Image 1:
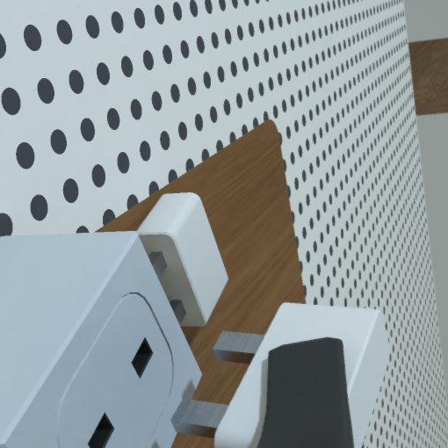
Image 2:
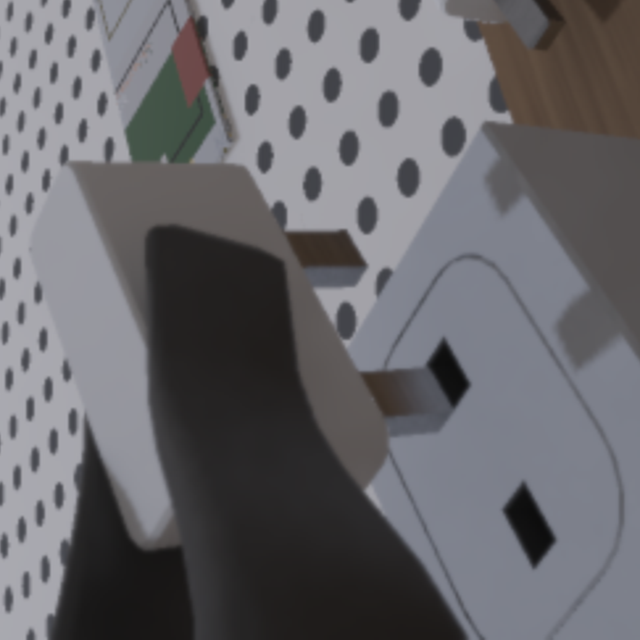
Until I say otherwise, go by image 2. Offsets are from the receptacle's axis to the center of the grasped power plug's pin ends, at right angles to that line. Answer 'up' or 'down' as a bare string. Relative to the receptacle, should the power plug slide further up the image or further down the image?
down
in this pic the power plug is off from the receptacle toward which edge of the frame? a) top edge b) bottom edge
a
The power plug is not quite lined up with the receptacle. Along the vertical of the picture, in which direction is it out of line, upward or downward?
Upward
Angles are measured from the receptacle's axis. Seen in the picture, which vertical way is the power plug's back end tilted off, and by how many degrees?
Down, 4°
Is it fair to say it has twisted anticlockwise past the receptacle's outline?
No
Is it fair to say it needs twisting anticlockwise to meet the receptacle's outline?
Yes
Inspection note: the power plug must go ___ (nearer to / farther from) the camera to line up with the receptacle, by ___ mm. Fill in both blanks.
Nearer to, 2 mm
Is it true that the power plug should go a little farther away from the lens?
No
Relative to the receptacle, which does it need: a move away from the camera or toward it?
toward
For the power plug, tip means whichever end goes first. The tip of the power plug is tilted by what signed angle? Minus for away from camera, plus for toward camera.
-4°
